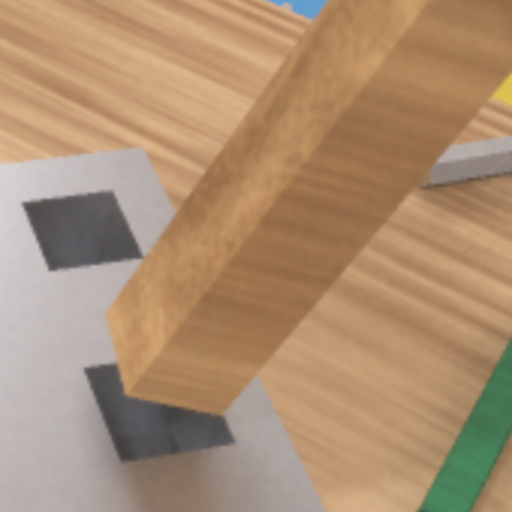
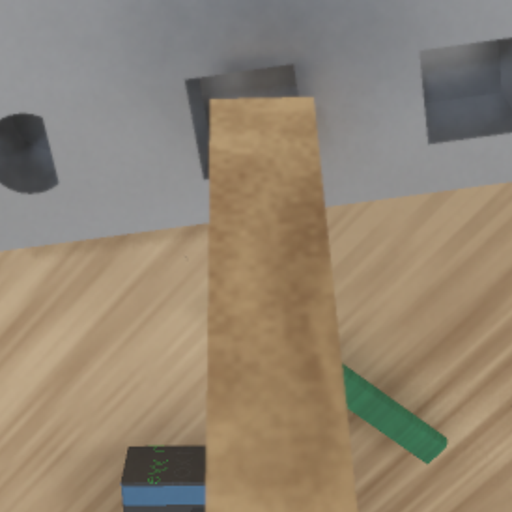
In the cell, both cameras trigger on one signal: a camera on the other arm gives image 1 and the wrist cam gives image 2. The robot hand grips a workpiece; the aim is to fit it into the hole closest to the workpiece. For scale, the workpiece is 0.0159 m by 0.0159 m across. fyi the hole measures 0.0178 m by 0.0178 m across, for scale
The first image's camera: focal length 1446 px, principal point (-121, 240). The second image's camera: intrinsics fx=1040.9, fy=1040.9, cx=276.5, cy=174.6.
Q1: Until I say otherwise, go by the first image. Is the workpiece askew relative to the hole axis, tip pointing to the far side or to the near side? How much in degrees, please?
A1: Near side, 10 deg

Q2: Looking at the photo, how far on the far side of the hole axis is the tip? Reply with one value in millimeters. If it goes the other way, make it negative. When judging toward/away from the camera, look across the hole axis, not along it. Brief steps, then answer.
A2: The first image: tip at (162, 363), hole at (158, 404)
The second image: tip at (262, 137), hole at (247, 123)
Let g be the gap along the axis, d the offset away from the first image's camera, and s the offset to the right in the first image
s ≈ -1.0 mm
In the first image it looks 5.9 mm out along the axis: 0.63 g + 0.77 d = 5.9
In the second image it looks 2.5 mm across the axis (right is positive): 0.94 d - 0.33 s = 2.5
Solving: g = 6.5 mm, d = 2.3 mm
So: 2.3

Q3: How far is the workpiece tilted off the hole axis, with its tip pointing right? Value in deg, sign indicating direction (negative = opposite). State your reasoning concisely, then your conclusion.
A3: Tip at (162, 363)
50 mm back along its center line: (358, 110)
If it were straight, that would be at (233, 104)
The difference has a component of 124.3 px right
At about 8.35 px/mm, that's 124.3 / 8.35 = 14.9 mm
Its rear end leans asin(14.9 / 50) = 17° that way, so its tip points left
So: -17

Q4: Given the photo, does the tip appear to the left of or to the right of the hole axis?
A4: Left

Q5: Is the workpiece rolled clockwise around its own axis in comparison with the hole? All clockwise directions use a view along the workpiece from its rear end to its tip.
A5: Yes

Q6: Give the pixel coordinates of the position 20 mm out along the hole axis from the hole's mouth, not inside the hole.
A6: (182, 316)

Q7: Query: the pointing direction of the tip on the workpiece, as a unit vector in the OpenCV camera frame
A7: [-0.37, 0.69, 0.63]

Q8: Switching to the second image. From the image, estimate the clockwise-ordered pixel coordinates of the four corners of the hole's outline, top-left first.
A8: (184, 79), (293, 63), (308, 165), (203, 179)

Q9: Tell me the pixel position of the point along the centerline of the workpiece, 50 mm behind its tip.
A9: (274, 402)

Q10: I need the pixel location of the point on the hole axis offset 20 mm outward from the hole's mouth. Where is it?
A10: (244, 169)

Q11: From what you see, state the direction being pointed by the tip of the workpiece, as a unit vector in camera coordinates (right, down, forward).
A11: [-0.04, -0.68, 0.73]

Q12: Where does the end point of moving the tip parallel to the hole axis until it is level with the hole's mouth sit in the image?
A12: (262, 123)

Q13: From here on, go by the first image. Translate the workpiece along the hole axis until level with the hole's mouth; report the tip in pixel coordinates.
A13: (154, 391)

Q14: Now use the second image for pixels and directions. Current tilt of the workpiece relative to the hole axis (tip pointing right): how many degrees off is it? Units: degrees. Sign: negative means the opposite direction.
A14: -3

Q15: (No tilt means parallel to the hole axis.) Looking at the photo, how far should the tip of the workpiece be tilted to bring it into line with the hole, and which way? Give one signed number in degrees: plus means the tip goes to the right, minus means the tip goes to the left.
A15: 3°
